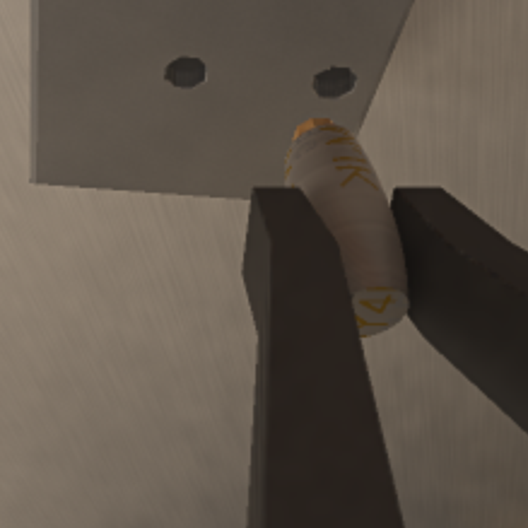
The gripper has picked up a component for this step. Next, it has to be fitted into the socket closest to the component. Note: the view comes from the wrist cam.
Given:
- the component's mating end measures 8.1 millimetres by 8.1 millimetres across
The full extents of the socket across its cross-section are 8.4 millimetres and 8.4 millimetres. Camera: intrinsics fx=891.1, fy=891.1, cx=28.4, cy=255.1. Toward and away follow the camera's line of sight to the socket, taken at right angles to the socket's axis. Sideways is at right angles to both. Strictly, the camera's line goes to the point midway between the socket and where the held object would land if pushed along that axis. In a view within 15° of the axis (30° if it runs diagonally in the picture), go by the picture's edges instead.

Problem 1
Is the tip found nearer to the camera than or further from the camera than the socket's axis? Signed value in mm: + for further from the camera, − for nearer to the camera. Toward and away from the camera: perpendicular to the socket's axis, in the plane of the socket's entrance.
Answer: -4.1

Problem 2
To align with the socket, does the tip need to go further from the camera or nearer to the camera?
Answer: further
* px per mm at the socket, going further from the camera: 3.5
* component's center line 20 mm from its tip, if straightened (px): (325, 211)

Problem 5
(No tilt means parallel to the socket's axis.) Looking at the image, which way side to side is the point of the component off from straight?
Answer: Left

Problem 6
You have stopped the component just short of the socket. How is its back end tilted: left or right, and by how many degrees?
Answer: Right, 6°
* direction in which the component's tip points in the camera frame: [0.00, -0.78, 0.63]
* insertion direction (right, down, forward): [0.10, -0.80, 0.60]
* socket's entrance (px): (334, 83)
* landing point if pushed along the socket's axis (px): (307, 74)
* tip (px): (314, 132)
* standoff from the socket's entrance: 16.9 mm
